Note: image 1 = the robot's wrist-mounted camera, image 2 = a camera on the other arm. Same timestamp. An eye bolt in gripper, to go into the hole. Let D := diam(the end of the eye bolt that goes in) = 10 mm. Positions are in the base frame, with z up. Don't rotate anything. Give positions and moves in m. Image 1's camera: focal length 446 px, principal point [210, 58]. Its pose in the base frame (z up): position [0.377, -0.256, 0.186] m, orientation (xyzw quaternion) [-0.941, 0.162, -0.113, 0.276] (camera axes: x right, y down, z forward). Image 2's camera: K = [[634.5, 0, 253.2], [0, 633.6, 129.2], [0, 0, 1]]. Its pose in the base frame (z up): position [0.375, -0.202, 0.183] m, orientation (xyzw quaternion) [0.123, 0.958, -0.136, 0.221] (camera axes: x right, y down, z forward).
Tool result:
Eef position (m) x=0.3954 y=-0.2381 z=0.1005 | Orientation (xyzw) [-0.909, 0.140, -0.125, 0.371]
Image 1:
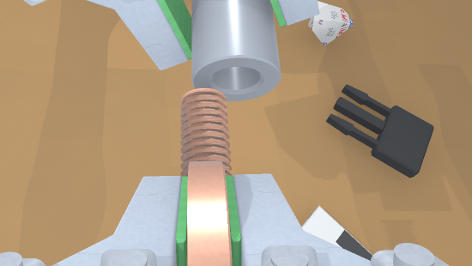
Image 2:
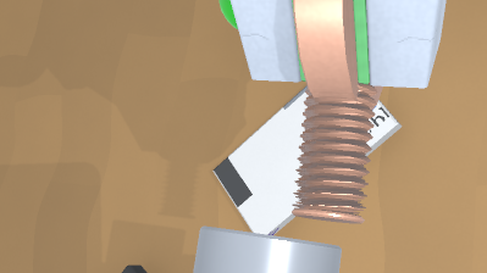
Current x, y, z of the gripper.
x=0.3954 y=-0.2381 z=0.1005
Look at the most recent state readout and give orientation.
[-0.909, 0.140, -0.125, 0.371]
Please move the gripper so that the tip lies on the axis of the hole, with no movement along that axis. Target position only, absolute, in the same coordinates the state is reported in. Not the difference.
x=0.4018 y=-0.2405 z=0.1027
